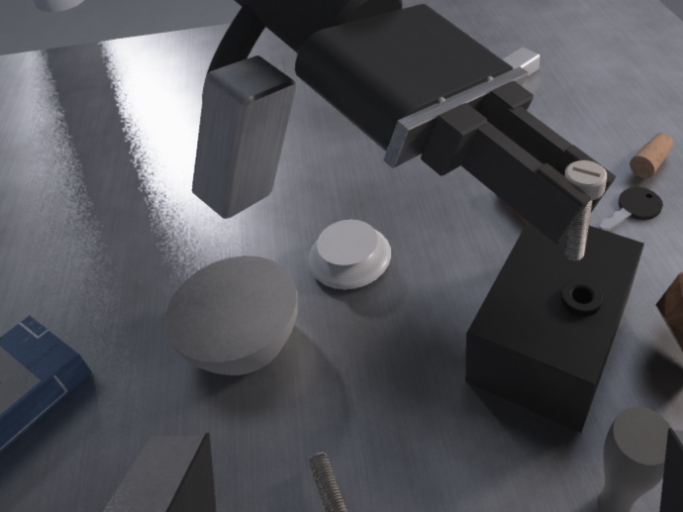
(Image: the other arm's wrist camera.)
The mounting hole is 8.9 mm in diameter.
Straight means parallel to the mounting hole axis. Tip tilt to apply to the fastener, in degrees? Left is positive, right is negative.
+2°
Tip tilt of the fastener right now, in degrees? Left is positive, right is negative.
-2°
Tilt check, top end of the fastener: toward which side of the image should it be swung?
Right
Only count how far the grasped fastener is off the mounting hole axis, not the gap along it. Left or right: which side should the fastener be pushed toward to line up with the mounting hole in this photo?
right
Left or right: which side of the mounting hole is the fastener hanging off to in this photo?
left
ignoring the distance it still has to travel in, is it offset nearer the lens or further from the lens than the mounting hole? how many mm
further from the lens, 2.2 mm
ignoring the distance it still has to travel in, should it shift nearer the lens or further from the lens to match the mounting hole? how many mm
nearer the lens, 2.2 mm
